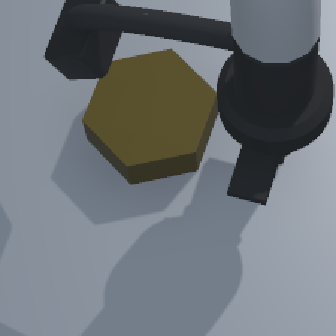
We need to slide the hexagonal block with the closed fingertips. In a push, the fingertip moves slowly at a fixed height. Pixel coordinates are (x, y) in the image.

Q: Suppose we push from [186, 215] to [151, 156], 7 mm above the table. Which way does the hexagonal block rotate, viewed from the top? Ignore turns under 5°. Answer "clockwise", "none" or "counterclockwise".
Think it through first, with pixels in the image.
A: In the image, it goes mostly up.
The center of mass is at [151, 116]. Projected to the push's height, it's at [152, 120].
The push's line passes left of the center of mass.
Pushing up, left of the center of mass, turns it clockwise.
Answer: clockwise
